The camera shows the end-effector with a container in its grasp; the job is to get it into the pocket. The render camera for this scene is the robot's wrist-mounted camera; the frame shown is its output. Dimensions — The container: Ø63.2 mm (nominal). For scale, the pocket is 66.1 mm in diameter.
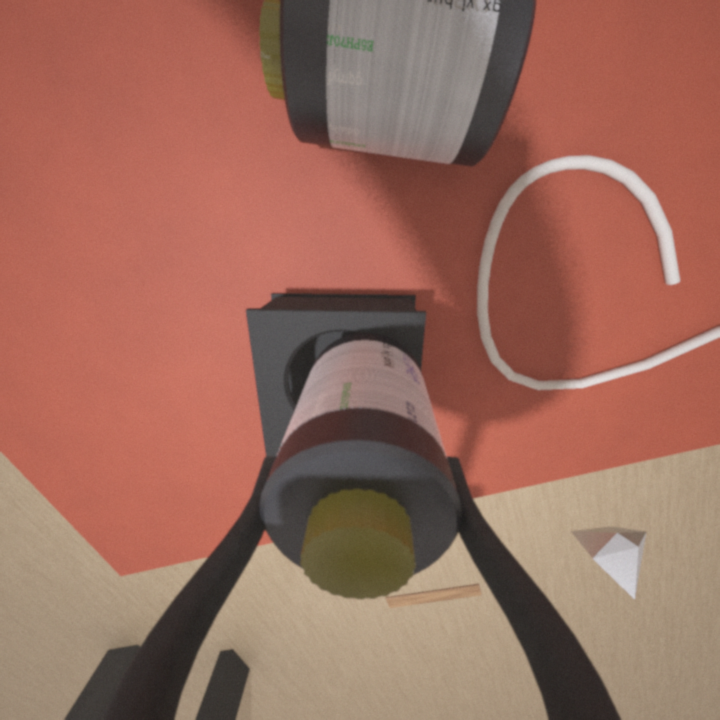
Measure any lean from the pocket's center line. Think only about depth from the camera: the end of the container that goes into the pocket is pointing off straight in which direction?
Toward the camera
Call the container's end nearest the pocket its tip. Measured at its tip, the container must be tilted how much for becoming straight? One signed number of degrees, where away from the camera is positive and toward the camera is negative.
+2°
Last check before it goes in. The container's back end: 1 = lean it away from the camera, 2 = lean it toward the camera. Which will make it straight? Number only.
2
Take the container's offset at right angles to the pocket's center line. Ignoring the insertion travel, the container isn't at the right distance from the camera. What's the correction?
Move it farther from the camera.
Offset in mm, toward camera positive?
5.5 mm
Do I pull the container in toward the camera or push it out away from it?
Push it out away from the camera, 5.5 mm.
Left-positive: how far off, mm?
-13.3 mm
